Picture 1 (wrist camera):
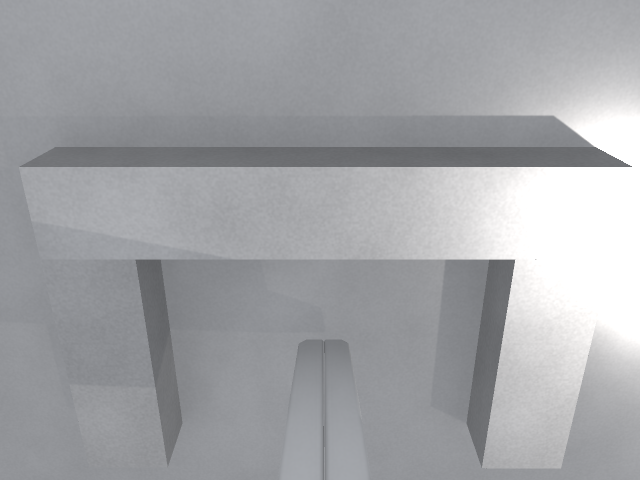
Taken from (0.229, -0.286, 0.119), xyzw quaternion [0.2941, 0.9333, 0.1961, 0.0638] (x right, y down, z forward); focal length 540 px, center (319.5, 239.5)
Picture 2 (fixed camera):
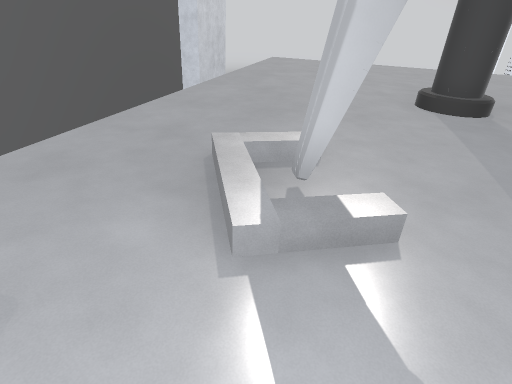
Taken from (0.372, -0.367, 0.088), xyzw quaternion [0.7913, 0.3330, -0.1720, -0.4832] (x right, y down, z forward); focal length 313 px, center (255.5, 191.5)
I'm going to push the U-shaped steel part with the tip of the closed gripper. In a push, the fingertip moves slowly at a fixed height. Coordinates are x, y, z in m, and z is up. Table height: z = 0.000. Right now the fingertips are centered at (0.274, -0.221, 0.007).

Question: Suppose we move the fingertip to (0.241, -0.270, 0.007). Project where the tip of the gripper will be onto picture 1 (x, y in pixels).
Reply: (320, 104)

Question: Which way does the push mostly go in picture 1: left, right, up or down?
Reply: up

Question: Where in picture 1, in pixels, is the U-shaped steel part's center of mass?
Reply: (324, 281)

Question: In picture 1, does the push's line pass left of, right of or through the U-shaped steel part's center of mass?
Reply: Through it

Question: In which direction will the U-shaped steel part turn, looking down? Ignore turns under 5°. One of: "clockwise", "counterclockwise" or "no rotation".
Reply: no rotation

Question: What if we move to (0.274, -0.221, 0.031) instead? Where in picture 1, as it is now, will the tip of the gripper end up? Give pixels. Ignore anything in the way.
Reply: (324, 413)

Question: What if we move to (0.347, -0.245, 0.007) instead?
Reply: (45, 417)

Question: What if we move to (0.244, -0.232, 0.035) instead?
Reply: (426, 318)

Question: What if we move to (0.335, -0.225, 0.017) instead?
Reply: (119, 473)
